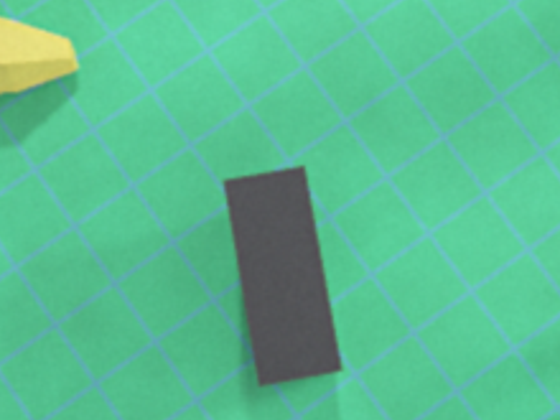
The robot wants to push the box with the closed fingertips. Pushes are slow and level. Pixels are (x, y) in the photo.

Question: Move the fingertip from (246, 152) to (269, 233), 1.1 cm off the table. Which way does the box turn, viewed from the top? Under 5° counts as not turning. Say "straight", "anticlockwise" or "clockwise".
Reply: straight
